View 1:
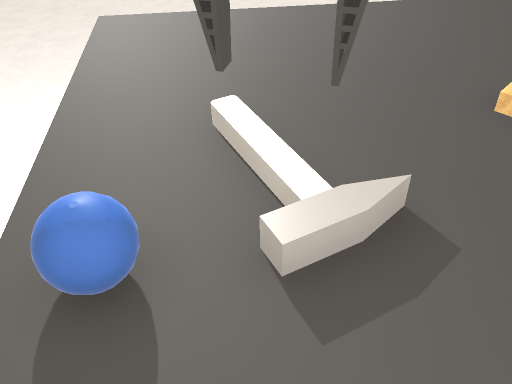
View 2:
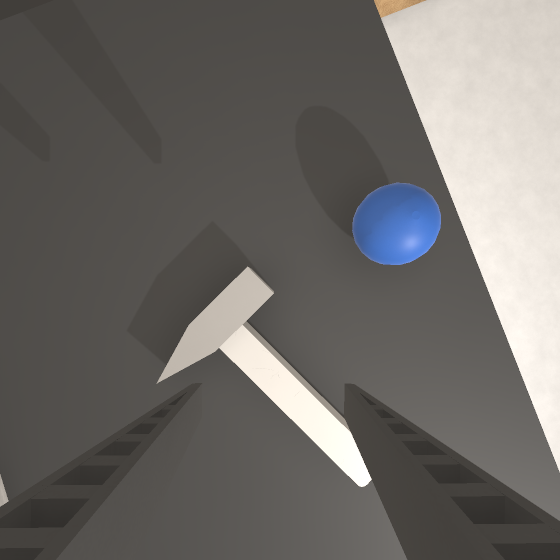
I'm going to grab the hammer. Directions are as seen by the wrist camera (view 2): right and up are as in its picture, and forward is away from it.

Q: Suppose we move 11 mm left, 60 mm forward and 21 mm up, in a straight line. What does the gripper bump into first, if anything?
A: Nothing
